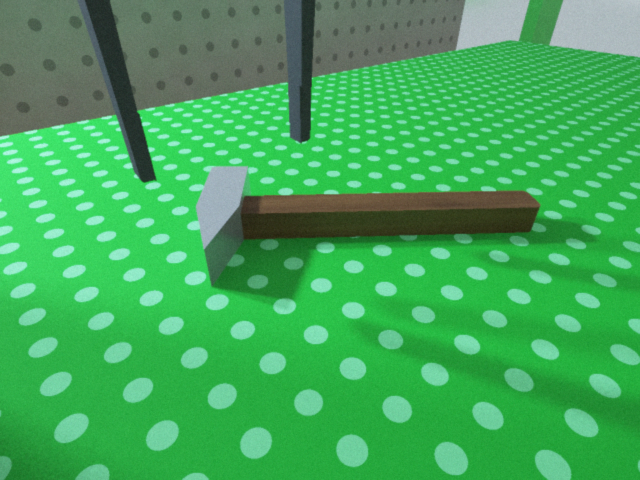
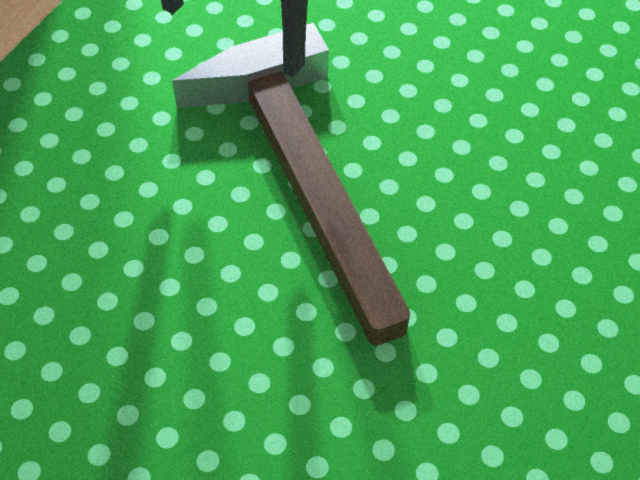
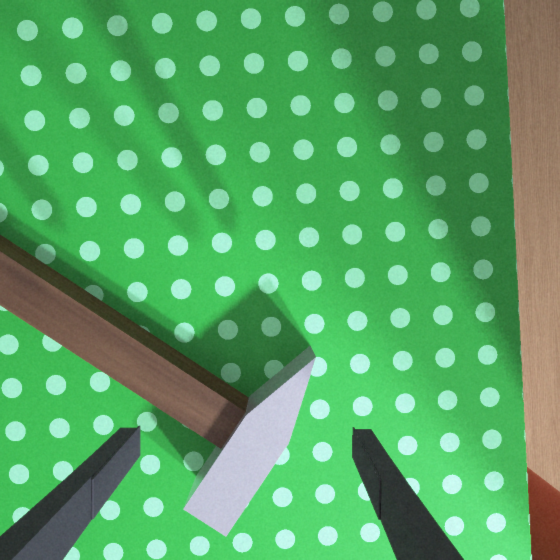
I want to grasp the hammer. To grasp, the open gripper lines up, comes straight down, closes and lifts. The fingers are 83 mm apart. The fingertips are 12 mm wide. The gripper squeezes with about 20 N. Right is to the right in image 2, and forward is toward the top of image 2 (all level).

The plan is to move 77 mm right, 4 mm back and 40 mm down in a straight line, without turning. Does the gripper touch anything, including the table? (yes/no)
yes
